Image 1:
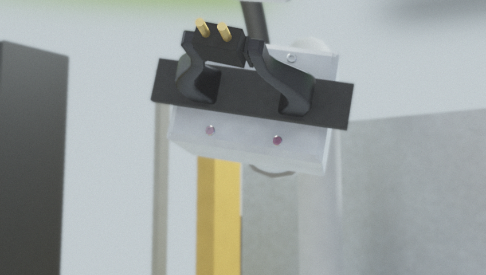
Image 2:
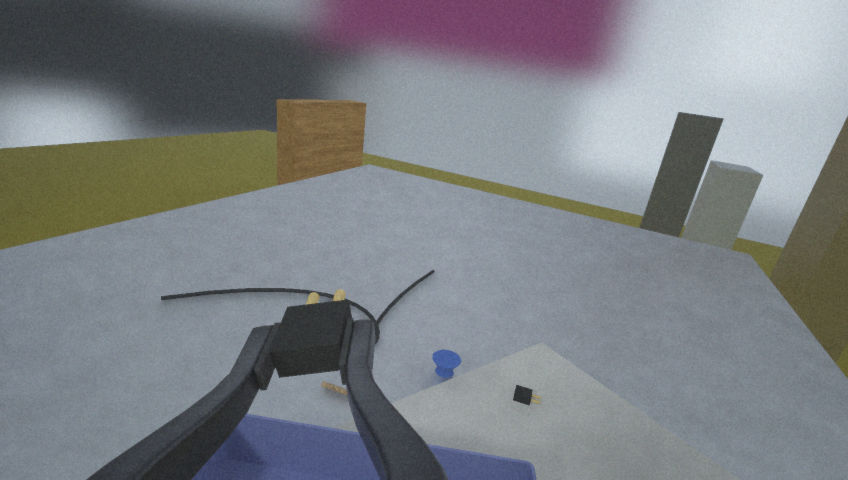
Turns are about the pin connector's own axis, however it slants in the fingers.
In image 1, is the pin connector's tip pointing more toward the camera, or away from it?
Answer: toward
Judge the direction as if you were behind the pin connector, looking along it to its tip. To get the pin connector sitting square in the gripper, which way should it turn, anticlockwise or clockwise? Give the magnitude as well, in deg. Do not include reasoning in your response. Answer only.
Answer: 4° clockwise
